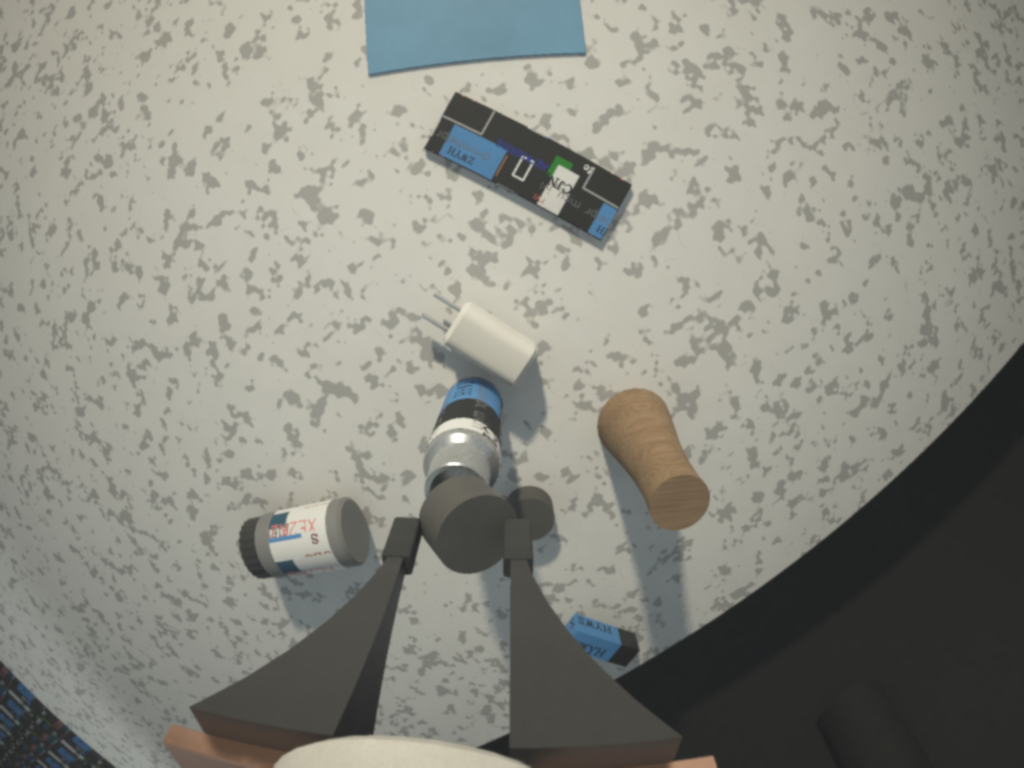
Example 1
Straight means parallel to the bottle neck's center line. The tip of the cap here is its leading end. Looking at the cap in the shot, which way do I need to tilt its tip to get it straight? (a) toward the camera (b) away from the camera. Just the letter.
a
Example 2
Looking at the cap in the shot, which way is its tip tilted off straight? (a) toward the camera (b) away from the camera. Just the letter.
b
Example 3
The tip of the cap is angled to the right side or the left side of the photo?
It is angled to the left side.
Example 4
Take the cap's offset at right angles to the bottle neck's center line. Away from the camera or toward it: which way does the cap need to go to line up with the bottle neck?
away
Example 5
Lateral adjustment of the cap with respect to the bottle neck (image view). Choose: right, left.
Left
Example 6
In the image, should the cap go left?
Yes
